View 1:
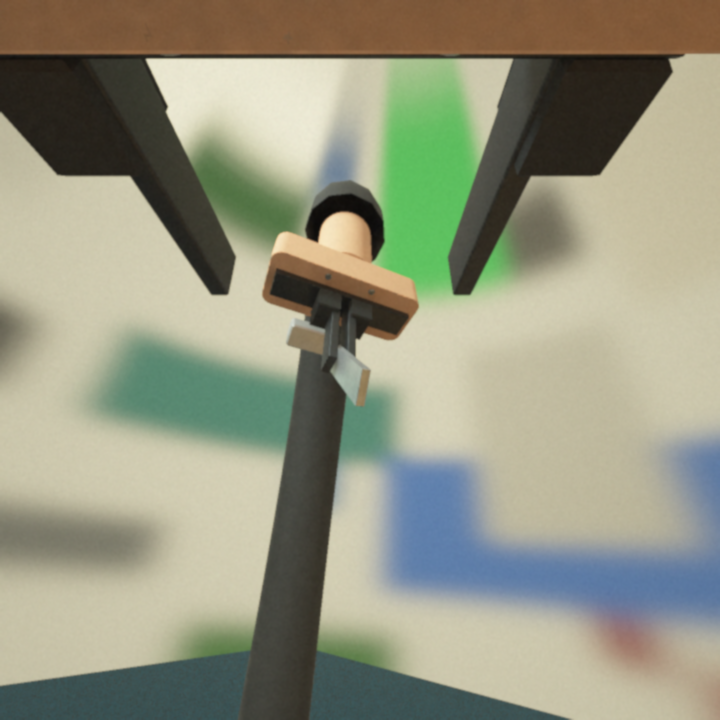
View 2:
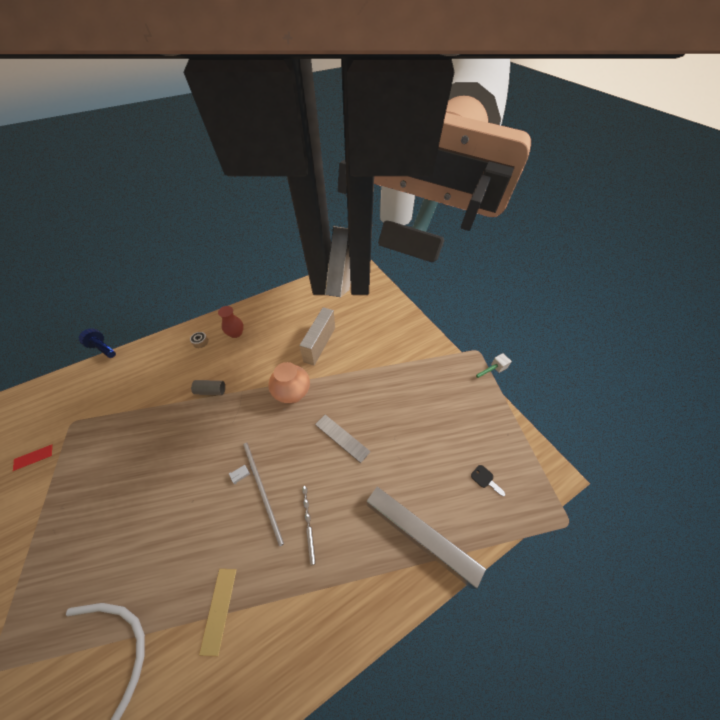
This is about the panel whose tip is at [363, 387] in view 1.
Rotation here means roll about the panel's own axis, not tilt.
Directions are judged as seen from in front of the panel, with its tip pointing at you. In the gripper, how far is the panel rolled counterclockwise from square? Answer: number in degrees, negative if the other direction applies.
8
